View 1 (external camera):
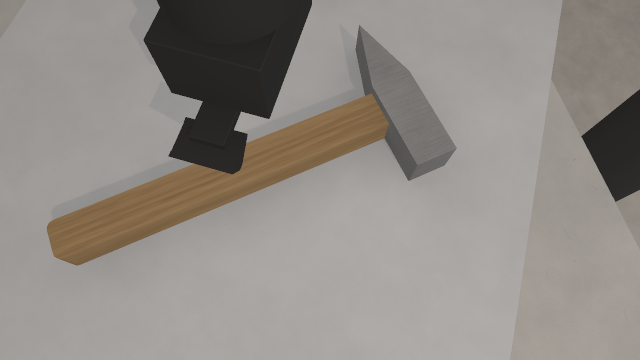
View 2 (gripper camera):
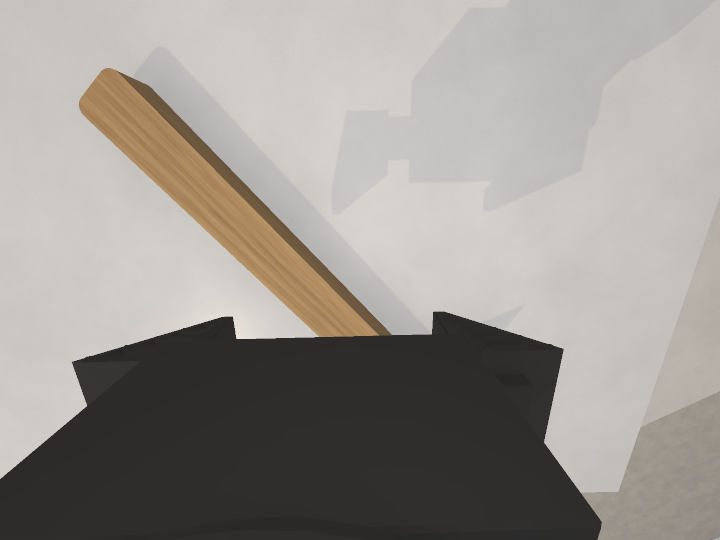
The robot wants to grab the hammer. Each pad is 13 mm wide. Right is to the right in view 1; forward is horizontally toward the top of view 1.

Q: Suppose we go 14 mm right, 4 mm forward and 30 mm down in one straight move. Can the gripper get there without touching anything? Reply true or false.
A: true
